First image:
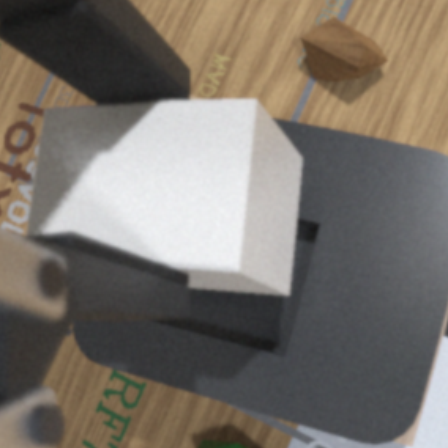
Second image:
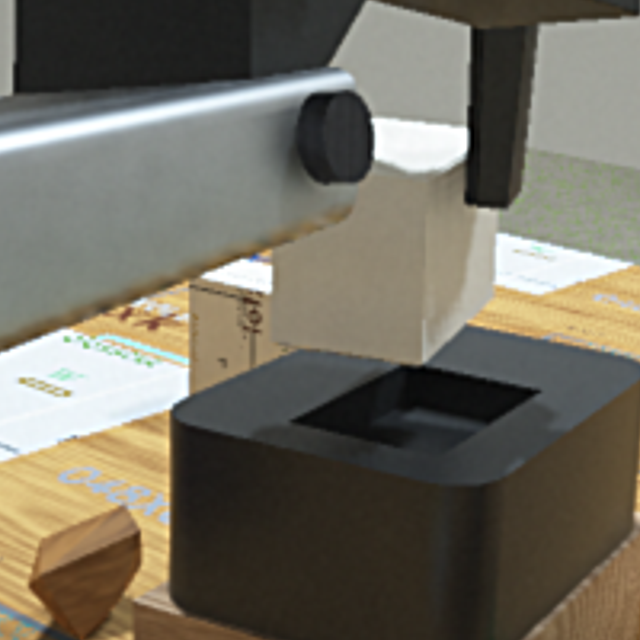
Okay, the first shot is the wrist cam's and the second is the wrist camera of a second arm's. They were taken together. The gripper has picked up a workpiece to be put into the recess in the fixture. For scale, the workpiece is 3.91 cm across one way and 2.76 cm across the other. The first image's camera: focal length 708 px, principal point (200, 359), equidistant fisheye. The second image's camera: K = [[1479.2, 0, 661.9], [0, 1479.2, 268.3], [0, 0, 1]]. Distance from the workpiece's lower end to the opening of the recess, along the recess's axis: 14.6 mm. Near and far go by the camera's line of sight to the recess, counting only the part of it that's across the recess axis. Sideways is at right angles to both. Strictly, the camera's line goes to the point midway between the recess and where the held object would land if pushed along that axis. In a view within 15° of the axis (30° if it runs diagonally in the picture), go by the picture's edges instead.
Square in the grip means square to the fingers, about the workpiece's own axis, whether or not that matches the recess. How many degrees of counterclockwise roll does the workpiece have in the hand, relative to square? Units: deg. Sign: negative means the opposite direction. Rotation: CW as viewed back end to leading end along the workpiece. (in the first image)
-7
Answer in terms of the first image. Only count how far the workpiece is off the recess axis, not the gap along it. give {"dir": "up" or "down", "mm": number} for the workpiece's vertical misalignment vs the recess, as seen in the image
{"dir": "up", "mm": 7.4}
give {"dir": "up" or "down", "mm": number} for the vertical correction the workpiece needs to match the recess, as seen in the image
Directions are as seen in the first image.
{"dir": "down", "mm": 7.4}
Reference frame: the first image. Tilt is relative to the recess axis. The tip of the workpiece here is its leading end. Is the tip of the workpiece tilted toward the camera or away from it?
toward
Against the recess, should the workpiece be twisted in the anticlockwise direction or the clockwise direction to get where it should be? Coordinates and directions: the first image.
clockwise
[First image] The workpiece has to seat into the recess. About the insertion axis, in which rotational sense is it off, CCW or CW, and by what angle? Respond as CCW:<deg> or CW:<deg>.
CCW:9
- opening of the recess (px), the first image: (213, 267)
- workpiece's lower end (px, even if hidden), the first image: (203, 221)
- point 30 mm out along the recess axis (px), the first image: (167, 245)
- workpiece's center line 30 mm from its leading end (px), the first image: (139, 185)
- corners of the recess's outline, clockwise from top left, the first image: (147, 187), (320, 223), (285, 357), (114, 310)
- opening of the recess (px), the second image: (421, 405)
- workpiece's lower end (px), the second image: (389, 322)
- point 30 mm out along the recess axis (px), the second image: (430, 247)
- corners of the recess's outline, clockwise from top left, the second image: (286, 421), (407, 361), (543, 390), (438, 457)
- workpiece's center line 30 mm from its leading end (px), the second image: (392, 163)
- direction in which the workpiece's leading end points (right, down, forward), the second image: [-0.08, 0.95, 0.30]
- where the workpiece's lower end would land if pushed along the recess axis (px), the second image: (385, 397)
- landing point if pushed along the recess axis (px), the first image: (223, 234)
